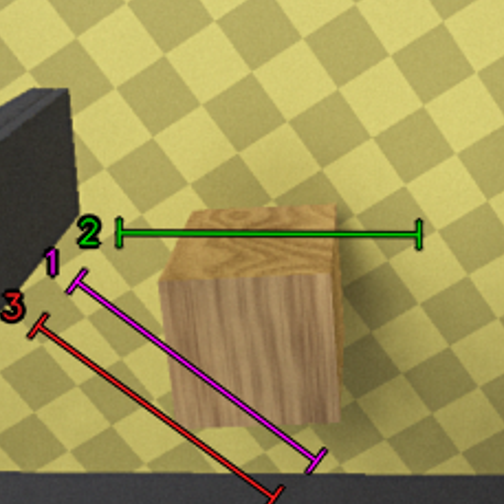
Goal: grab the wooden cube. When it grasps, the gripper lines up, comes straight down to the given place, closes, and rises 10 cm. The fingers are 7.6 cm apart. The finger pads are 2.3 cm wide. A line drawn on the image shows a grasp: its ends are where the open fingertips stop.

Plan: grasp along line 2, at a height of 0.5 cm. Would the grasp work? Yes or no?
Yes
